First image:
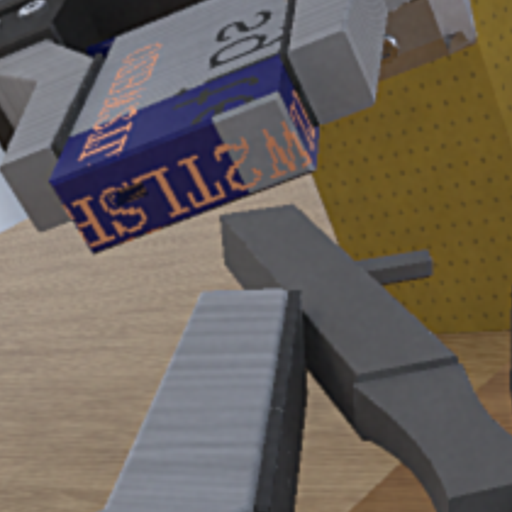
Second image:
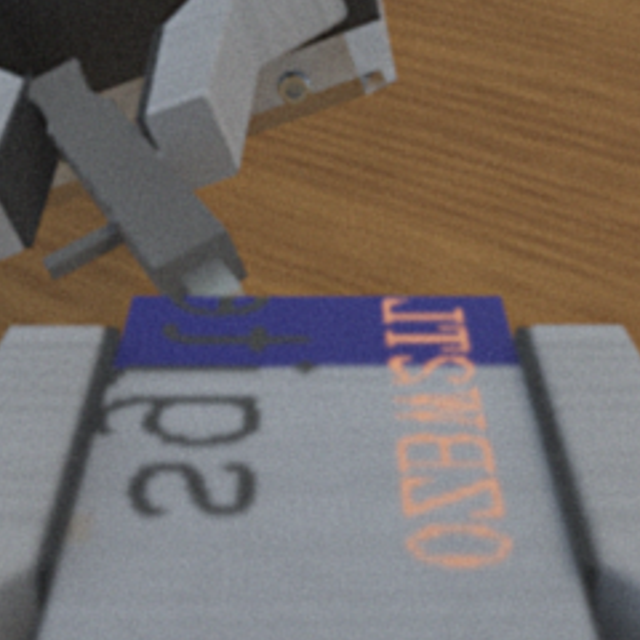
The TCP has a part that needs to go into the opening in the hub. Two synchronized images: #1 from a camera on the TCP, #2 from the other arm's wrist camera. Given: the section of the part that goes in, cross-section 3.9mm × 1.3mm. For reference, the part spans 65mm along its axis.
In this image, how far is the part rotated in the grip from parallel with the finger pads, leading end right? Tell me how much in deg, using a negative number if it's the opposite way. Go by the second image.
21
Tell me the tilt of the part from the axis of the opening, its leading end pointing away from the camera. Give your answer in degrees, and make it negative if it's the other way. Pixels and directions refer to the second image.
1
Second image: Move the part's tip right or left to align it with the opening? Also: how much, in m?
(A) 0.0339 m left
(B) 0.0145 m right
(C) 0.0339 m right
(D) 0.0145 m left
B
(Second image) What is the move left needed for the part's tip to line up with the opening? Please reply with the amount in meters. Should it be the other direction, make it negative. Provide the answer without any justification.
-0.0145
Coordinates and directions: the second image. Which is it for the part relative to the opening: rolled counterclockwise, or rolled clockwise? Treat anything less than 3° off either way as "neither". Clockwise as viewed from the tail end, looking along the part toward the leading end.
clockwise
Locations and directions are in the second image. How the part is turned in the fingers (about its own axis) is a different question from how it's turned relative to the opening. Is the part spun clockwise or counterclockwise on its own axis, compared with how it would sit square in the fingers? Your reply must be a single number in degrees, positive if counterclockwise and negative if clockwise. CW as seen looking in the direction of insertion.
1
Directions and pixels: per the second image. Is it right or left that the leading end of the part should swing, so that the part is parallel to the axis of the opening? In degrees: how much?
left, 22°
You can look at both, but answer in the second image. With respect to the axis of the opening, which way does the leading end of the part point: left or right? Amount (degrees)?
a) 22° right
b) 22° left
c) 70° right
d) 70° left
a
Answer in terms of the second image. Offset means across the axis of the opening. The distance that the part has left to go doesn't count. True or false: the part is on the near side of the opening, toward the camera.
False
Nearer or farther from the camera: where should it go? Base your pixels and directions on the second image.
nearer
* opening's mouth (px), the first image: (127, 194)
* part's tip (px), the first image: (243, 216)
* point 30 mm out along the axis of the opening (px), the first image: (77, 337)
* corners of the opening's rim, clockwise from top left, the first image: (106, 194), (141, 181), (149, 194), (114, 208)
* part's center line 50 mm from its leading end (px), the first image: (422, 412)
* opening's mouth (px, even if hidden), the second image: (399, 346)
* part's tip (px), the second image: (225, 303)
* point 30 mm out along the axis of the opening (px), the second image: (383, 210)
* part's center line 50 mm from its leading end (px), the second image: (83, 125)
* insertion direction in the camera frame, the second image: [0.01, 0.50, -0.87]
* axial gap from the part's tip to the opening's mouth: 0.0126 m
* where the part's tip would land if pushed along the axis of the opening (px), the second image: (216, 368)
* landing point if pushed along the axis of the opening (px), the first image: (252, 164)
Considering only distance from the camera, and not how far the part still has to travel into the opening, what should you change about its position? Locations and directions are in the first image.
Move it farther from the camera
